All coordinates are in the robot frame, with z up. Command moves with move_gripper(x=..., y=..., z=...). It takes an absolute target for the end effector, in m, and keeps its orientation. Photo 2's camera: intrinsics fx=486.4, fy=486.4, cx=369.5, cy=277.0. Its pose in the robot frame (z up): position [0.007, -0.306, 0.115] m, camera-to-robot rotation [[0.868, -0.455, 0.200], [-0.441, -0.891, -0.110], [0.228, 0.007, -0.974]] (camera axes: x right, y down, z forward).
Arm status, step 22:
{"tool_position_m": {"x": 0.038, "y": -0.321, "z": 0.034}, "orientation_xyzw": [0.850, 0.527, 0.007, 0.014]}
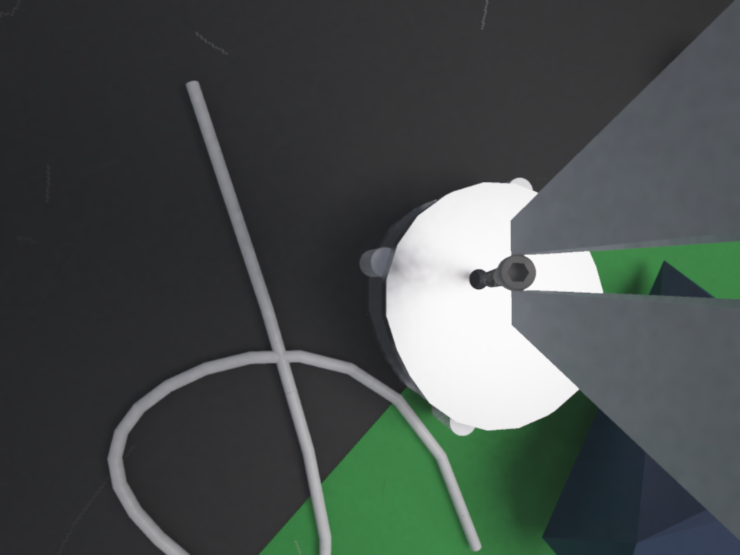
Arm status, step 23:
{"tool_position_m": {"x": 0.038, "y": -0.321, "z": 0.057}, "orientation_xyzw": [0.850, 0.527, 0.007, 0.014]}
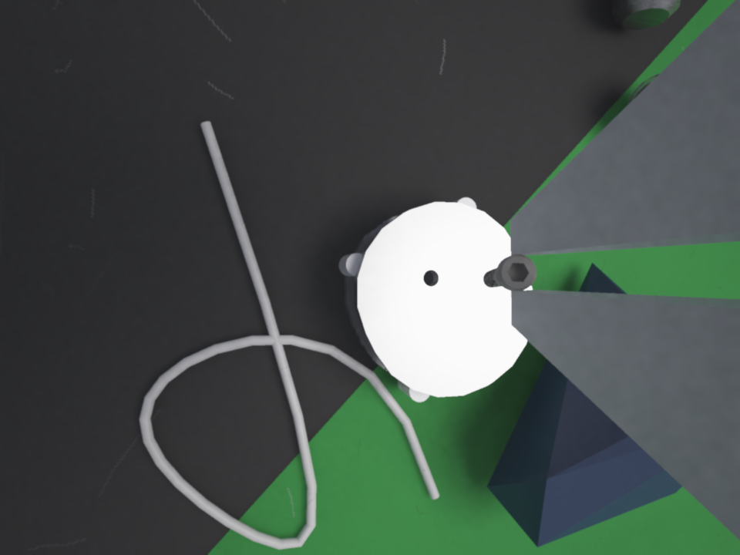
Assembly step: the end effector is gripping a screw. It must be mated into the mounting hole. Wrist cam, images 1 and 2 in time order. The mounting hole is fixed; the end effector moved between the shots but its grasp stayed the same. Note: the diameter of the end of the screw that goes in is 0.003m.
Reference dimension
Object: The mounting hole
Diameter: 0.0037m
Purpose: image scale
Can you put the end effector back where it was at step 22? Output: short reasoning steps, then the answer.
Now at {"x": 0.038, "y": -0.321, "z": 0.057}
Move by {"x": 0.000, "y": 0.000, "z": -0.023}
x: 0.038 + 0.000 = 0.038
y: -0.321 + 0.000 = -0.321
z: 0.057 - 0.023 = 0.034
Answer: move_gripper(x=0.038, y=-0.321, z=0.034)

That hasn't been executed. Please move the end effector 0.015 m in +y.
move_gripper(x=0.038, y=-0.306, z=0.057)
